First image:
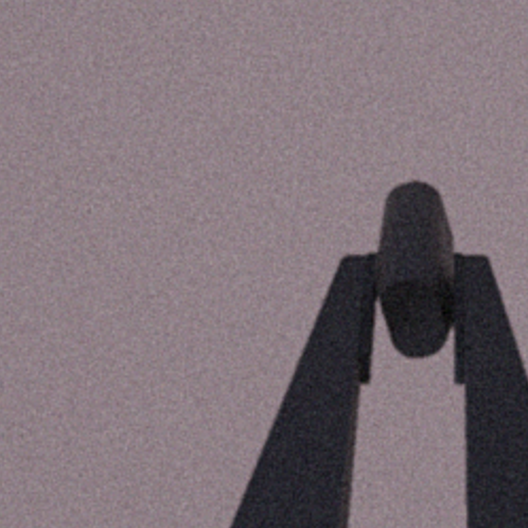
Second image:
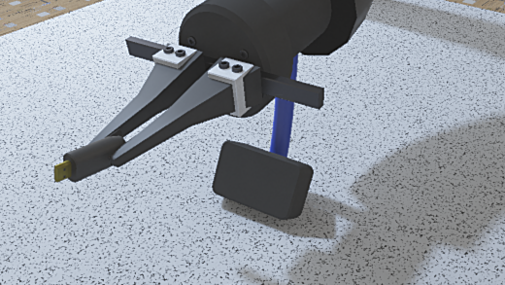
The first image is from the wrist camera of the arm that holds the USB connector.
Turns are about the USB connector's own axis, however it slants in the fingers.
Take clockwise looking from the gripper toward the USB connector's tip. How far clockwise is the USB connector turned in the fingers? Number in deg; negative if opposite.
-14.9
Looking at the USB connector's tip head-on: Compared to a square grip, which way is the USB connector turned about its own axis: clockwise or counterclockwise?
clockwise
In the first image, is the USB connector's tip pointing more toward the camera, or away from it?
away
